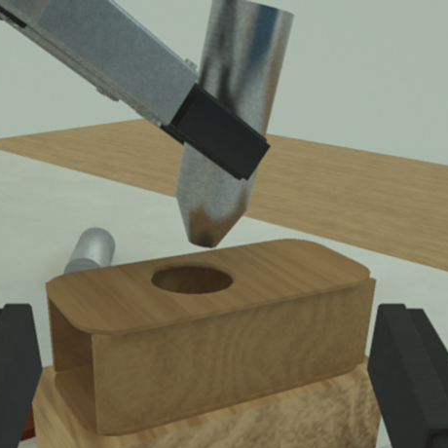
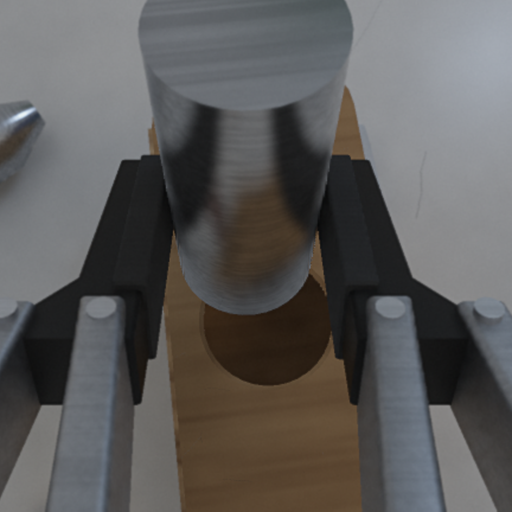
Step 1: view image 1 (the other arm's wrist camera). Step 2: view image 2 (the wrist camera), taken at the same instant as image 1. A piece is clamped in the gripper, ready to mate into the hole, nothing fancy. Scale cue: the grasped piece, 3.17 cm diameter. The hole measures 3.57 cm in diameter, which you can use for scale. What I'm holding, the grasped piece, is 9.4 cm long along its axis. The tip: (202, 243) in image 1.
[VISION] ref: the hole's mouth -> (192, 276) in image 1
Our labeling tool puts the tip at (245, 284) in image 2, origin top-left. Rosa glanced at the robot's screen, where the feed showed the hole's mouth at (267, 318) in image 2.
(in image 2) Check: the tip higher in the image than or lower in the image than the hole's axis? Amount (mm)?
higher, 6.8 mm

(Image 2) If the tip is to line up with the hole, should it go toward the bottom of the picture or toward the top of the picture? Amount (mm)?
down, 6.8 mm

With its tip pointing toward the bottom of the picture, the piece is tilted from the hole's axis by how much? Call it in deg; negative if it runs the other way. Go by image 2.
11
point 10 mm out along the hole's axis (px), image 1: (192, 254)
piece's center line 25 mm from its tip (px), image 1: (214, 186)
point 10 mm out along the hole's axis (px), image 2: (268, 312)
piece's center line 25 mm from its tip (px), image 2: (245, 241)
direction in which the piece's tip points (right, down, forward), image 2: [0.00, 0.51, 0.86]
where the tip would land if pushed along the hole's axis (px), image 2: (245, 294)
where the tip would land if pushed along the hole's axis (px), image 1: (201, 270)

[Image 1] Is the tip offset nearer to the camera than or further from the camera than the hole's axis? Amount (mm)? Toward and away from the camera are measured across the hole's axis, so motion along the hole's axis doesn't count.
further, 8.1 mm

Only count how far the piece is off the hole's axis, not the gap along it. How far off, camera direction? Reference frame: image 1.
8.1 mm too far from the camera.
